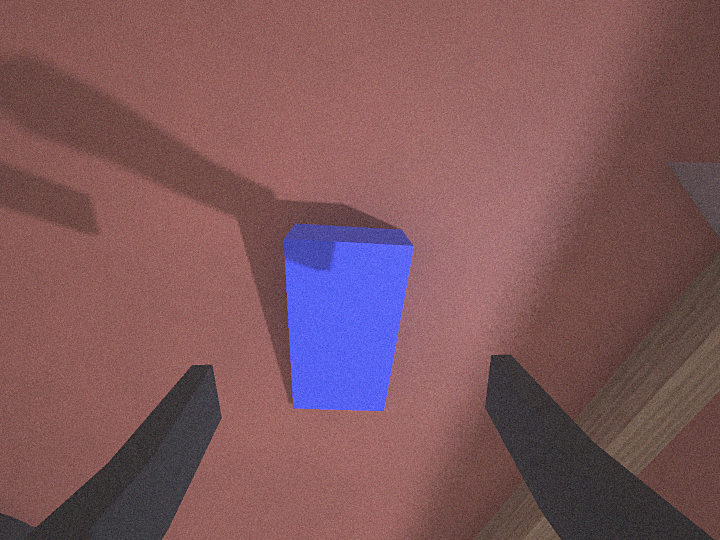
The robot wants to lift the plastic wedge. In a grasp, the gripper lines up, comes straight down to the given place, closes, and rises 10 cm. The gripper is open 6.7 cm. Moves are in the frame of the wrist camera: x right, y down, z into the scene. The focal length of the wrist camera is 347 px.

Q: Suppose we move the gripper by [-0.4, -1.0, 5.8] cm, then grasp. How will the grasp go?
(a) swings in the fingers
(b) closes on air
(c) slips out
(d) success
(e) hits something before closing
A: d

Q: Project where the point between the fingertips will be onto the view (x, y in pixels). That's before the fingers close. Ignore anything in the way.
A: [346, 315]
